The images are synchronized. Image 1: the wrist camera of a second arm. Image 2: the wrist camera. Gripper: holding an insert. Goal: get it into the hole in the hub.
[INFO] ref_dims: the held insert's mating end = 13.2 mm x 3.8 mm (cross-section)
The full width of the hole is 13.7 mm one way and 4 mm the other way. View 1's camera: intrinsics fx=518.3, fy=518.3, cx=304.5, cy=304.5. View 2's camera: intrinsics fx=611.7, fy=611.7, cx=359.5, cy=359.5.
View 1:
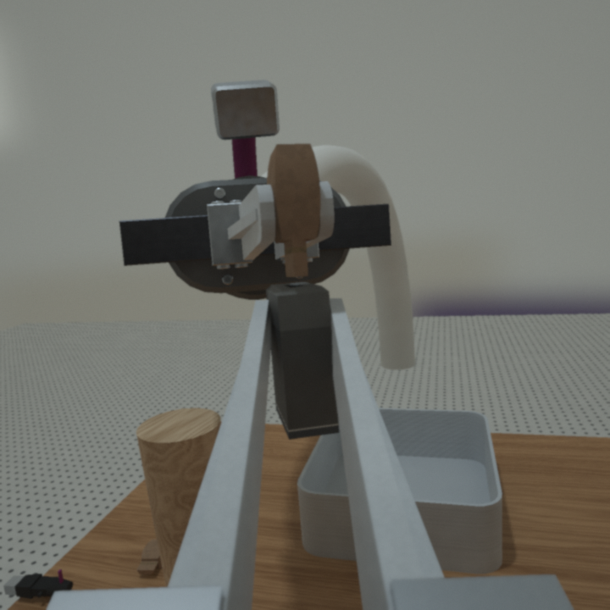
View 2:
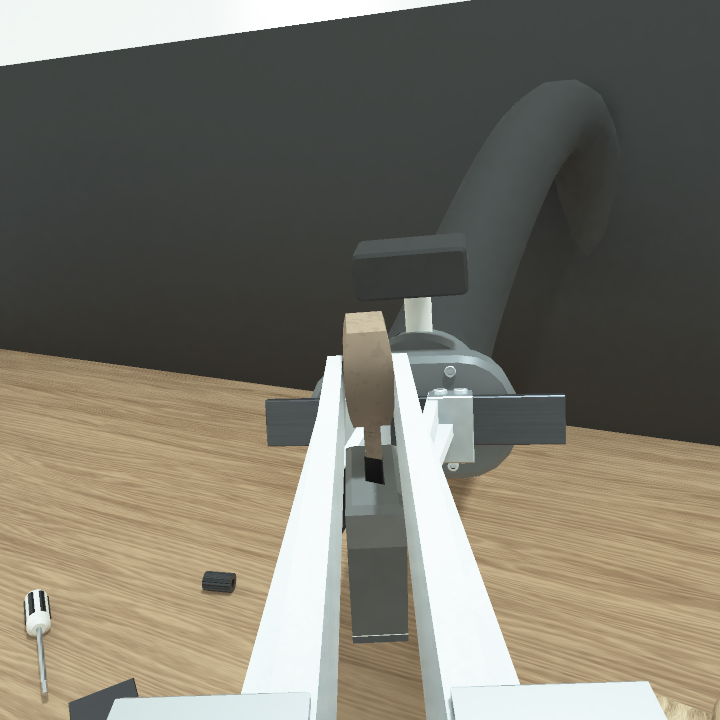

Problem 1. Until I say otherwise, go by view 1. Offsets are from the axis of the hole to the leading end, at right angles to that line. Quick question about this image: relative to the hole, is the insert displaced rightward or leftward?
It's displaced rightward.
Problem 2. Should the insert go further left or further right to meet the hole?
left
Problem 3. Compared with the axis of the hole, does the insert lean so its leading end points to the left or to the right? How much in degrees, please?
1° left
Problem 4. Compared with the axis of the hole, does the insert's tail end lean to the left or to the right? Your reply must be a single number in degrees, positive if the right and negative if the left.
1
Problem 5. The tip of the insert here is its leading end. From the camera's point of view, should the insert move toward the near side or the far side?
Toward the far side.
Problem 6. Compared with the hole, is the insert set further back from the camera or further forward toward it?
Further forward
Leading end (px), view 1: (297, 276)
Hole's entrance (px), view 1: (294, 285)
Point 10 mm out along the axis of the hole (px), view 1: (291, 248)
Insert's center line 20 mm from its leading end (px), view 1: (292, 198)
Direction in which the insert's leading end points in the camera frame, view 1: [0.06, 1.00, 0.06]
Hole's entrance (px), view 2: (373, 468)
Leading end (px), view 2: (372, 445)
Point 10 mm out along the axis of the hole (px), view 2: (372, 430)
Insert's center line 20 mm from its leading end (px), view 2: (367, 371)
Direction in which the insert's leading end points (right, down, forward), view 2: [0.06, 0.91, 0.41]
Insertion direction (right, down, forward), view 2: [0.04, 0.92, 0.38]
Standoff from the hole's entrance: 2.6 mm
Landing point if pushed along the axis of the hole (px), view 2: (372, 455)
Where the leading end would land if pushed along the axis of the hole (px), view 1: (298, 286)
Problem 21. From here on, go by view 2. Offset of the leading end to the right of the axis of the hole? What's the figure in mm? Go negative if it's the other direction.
-0.1
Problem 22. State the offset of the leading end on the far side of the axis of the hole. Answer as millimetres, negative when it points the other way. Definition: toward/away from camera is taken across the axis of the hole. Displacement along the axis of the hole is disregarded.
5.8
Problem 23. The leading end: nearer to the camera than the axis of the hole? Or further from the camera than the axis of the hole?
Further
